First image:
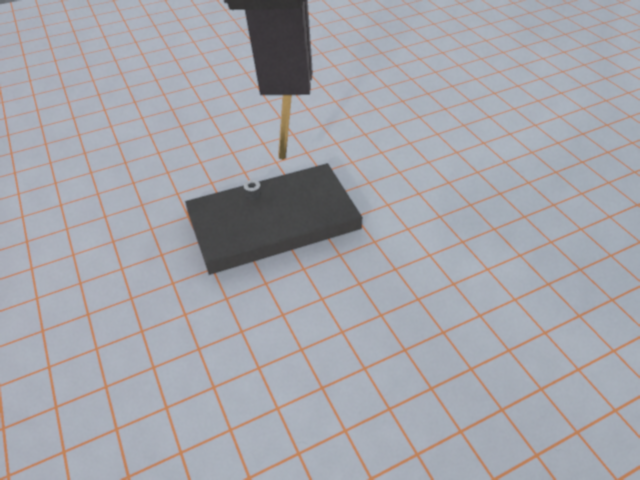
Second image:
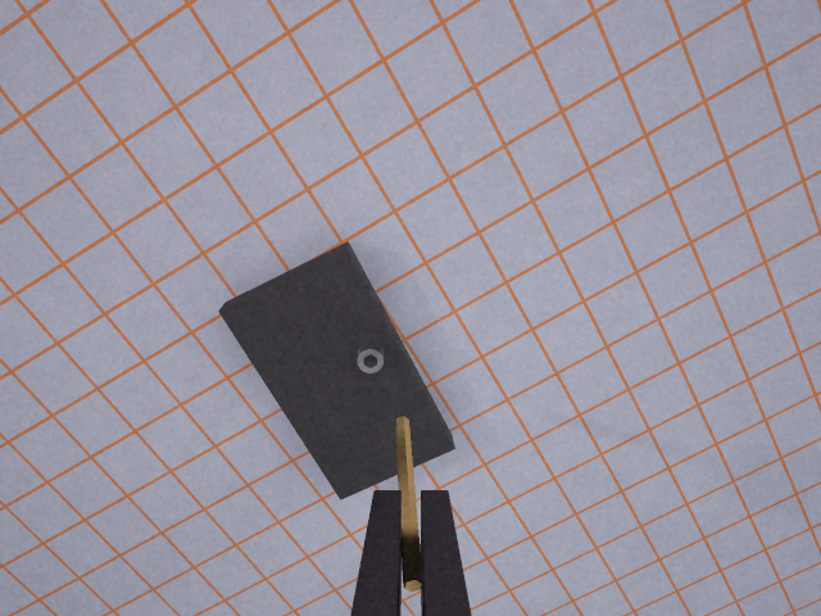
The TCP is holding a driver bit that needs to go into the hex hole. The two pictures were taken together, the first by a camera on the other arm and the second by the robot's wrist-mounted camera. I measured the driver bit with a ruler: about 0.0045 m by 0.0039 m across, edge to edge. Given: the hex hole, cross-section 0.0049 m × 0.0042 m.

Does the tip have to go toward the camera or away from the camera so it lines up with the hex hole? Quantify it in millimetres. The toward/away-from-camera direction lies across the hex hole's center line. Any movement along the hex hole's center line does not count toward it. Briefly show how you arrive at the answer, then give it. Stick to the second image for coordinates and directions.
The second image: tip at (402, 421), hex hole at (370, 361)
The first image: tip at (282, 157), hex hole at (251, 185)
Let g be the gap along the axis, d the offset away from the second image's camera, and s the offset to the right in the second image
s ≈ 9.4 mm
In the second image it looks 18.0 mm out along the axis: 0.42 g + 0.91 d - 0.06 s = 18.0
In the first image it looks 12.2 mm out along the axis: 0.74 g - 0.15 d + 0.65 s = 12.2
Solving: g = 11.3 mm, d = 15.2 mm
So: Toward, 15.2 mm

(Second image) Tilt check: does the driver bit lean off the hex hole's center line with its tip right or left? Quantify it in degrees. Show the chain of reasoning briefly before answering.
Tip at (402, 421)
50 mm back along its center line: (411, 557)
If it were straight, that would be at (410, 537)
The difference has a component of 0.8 px right
At about 4.44 px/mm, that's 0.8 / 4.44 = 0.2 mm
Its rear end leans asin(0.2 / 50) = 0° that way
So: 0 degrees

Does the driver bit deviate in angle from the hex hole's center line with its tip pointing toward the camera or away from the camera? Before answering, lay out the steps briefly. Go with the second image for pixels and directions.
If it were straight, the driver bit would be seen about 31° from end-on
It's seen about 37° from end-on
Its rear end leans 37 - 31 = 6° away from the camera, so its tip points toward the camera
So: Toward
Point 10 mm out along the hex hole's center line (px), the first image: (250, 170)
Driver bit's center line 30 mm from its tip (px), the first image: (286, 108)
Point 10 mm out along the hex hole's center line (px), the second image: (369, 375)
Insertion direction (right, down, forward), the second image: [-0.05, -0.33, 0.94]
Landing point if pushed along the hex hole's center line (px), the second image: (400, 403)
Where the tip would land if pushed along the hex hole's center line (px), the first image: (283, 174)
